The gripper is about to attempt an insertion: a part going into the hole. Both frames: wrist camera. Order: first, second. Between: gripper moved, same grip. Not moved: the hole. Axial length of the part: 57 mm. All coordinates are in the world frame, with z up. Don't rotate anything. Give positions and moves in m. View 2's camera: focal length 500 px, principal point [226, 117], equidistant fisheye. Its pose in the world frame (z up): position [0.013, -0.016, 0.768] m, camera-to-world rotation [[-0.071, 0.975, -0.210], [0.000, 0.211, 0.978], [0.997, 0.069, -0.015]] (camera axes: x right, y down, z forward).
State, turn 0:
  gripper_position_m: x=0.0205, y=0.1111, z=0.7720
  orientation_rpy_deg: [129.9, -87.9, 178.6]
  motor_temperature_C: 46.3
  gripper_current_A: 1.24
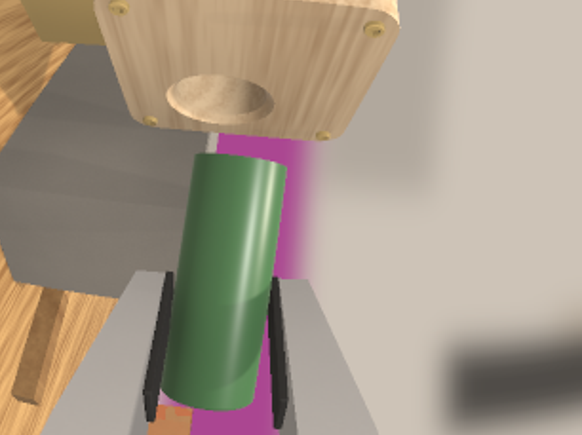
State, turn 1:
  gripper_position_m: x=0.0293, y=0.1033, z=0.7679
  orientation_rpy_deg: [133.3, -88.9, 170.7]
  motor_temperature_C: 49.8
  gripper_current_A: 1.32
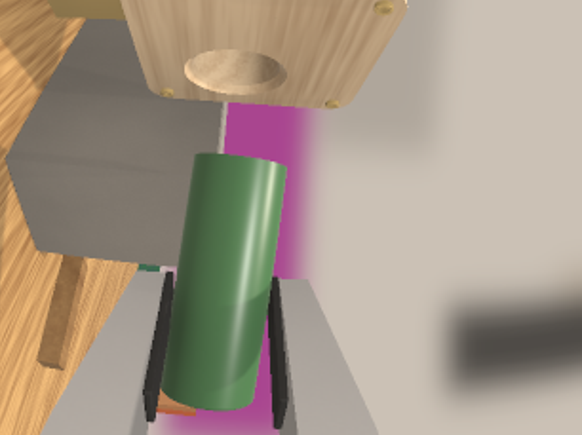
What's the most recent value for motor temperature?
49.8 C
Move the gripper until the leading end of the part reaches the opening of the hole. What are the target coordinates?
x=0.0047, y=0.1129, z=0.7652
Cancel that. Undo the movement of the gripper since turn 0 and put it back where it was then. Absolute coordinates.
x=0.0205, y=0.1111, z=0.7720
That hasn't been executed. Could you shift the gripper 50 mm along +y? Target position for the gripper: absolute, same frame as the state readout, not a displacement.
x=0.0293, y=0.1533, z=0.7679
